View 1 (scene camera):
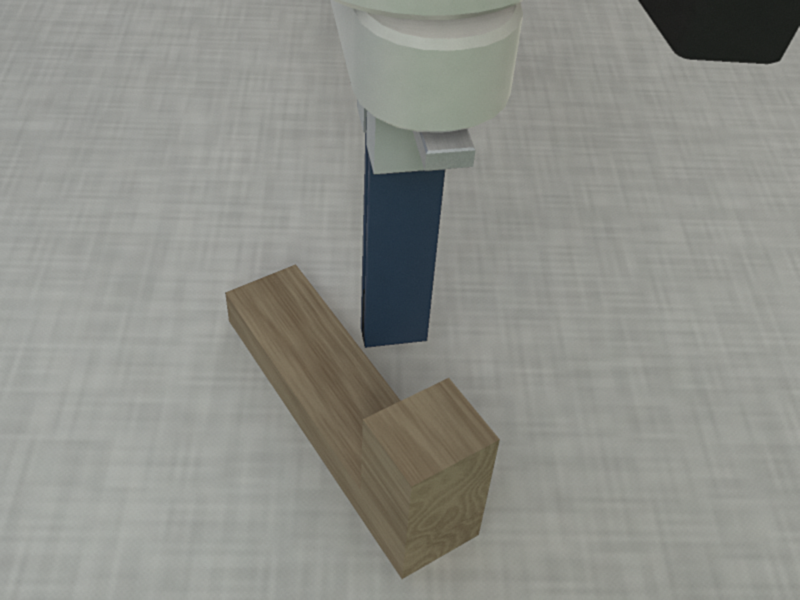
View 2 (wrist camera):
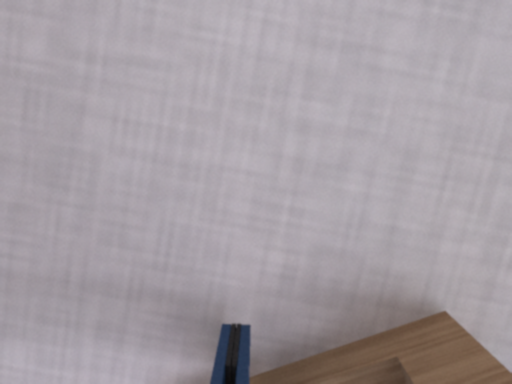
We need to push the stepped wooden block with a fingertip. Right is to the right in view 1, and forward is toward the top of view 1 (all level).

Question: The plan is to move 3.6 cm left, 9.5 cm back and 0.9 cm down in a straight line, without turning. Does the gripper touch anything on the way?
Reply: Yes
